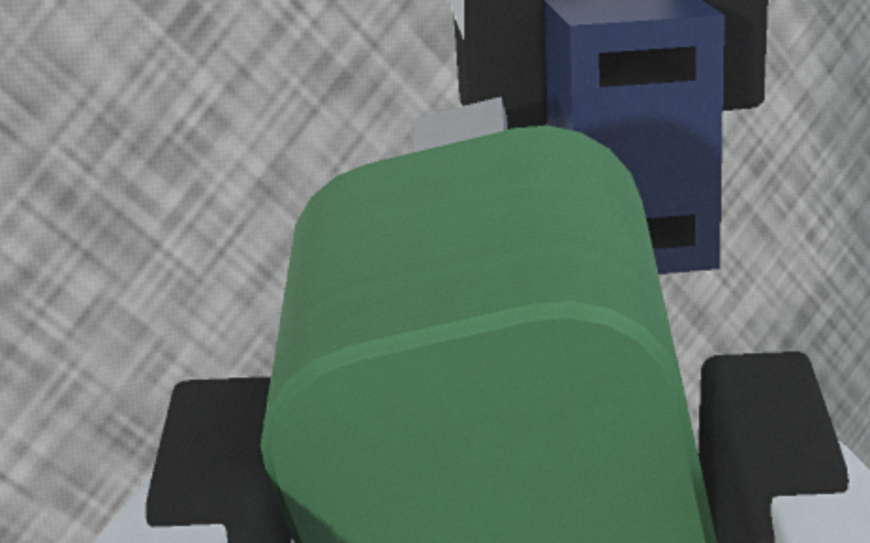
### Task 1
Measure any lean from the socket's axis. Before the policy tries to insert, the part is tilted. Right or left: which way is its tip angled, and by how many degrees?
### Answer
Right, 6 degrees
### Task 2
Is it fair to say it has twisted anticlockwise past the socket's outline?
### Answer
Yes
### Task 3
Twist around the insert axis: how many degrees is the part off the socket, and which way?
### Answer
12°, counterclockwise
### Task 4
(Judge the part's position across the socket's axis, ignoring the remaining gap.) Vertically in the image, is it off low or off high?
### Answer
Low
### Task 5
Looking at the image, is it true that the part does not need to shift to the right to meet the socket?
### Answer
No
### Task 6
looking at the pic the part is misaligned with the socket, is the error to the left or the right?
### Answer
to the left
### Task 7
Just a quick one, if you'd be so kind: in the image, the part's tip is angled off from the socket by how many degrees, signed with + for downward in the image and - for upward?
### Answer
-10°
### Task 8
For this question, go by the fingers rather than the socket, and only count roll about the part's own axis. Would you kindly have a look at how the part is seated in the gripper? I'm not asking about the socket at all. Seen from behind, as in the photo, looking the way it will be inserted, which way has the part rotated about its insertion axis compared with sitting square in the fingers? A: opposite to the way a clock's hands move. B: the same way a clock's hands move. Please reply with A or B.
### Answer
A
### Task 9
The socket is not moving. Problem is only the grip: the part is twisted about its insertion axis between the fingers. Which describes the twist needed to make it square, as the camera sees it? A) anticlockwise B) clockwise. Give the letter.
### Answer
B
